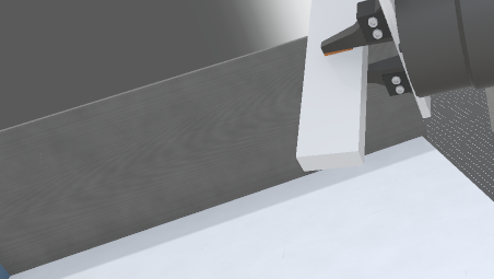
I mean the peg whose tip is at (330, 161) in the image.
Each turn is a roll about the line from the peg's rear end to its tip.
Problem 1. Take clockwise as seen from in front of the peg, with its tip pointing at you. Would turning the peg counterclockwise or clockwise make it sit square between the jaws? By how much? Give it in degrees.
7° counterclockwise
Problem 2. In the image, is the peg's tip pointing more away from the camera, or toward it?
toward
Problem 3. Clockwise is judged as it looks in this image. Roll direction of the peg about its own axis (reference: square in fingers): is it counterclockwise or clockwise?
clockwise
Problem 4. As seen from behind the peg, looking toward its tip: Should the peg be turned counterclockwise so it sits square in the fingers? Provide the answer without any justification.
no
